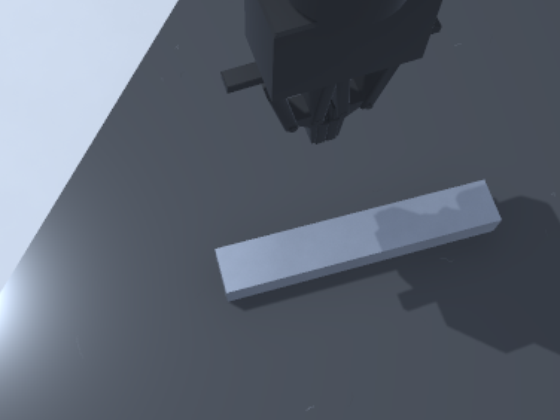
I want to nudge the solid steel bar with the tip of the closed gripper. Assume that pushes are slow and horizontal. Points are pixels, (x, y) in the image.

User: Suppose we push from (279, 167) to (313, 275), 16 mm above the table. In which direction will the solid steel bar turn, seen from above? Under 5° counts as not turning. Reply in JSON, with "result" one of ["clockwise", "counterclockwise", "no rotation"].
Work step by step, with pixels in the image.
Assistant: In the image, it goes mostly down.
The center of mass is at (358, 239).
The push's line passes left of the center of mass.
Pushing down, left of the center of mass, turns it counterclockwise.
Answer: {"result": "counterclockwise"}
